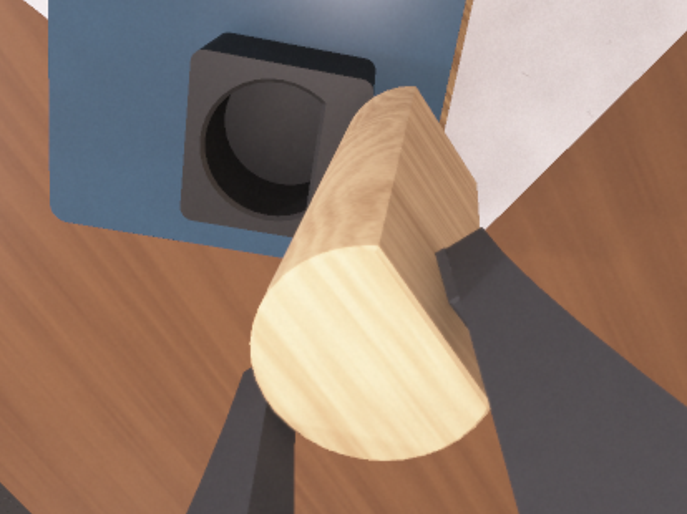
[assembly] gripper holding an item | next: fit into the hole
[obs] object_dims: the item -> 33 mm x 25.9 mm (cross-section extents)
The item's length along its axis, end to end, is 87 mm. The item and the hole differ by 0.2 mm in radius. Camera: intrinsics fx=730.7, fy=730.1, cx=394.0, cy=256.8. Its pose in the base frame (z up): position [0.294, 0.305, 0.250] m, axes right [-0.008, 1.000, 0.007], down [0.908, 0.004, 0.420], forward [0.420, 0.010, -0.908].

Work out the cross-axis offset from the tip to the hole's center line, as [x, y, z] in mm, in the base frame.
[0.6, -33.2, 0.0]
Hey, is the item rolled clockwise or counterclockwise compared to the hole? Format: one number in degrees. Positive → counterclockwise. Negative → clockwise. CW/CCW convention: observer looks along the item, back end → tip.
+43.9
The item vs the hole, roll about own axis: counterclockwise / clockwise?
Counterclockwise
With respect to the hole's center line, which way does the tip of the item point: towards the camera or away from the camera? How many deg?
Towards, 2.0°
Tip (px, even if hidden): (413, 155)
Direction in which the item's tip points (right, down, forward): [0.08, -0.43, 0.90]
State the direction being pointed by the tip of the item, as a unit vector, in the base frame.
[-0.02, 0.09, -1.00]
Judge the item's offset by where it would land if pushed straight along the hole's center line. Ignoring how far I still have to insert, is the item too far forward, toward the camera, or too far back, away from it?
It's too far forward.
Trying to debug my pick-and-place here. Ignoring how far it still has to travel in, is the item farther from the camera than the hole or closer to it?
Closer
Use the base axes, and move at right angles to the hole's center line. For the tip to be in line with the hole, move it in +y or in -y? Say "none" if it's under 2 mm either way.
-y
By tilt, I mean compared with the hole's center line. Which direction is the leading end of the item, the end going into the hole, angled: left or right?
right
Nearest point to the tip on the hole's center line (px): (271, 157)
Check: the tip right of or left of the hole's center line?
Right
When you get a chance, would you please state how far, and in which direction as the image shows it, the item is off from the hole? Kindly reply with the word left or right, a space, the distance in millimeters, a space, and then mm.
right 32.4 mm
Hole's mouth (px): (273, 152)
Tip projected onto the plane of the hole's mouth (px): (412, 151)
